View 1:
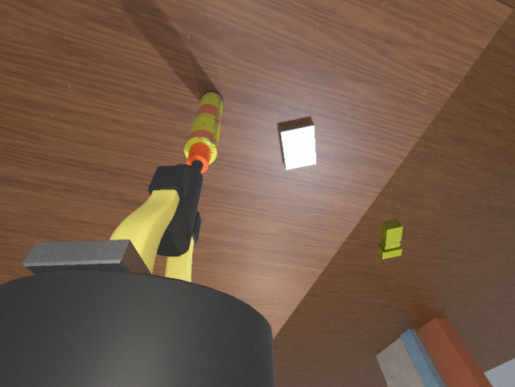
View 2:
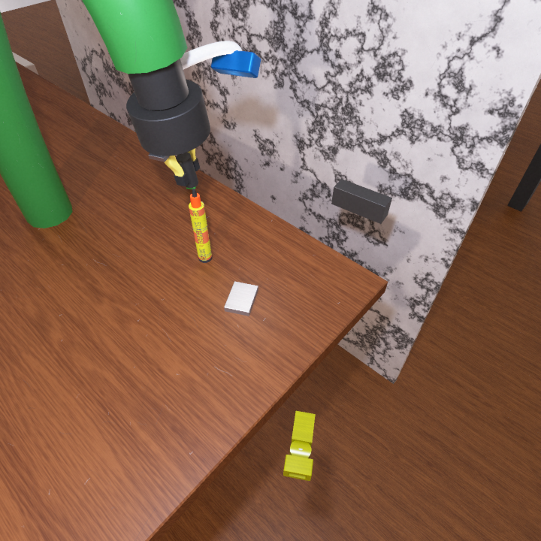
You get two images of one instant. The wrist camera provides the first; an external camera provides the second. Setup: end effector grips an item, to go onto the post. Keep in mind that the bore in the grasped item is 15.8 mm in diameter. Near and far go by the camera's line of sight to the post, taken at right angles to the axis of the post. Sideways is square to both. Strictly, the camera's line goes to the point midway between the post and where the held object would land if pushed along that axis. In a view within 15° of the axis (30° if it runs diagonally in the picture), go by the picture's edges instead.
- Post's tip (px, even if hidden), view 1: [195, 174]
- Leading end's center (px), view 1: [186, 177]
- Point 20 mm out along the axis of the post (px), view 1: [190, 195]
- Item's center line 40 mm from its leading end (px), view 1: [169, 236]
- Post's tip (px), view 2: [193, 189]
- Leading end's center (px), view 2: [191, 183]
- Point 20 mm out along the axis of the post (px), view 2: [191, 176]
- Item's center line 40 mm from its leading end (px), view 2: [184, 159]
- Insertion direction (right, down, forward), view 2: [0.00, 0.67, 0.74]
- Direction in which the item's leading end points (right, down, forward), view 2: [0.09, 0.60, 0.79]
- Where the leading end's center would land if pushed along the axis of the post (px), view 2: [192, 187]
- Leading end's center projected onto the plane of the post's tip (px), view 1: [187, 170]

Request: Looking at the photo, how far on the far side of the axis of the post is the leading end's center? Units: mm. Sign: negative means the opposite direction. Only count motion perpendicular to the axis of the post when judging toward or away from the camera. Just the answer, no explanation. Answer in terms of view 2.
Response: 4.4

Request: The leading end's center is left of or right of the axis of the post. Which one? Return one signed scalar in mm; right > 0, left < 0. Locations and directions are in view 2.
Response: -1.2

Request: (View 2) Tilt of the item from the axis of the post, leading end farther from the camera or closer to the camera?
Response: Farther

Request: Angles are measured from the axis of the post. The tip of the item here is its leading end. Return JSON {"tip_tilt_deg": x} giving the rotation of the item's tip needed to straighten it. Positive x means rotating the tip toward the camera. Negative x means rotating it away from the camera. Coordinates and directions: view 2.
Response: {"tip_tilt_deg": 3.5}
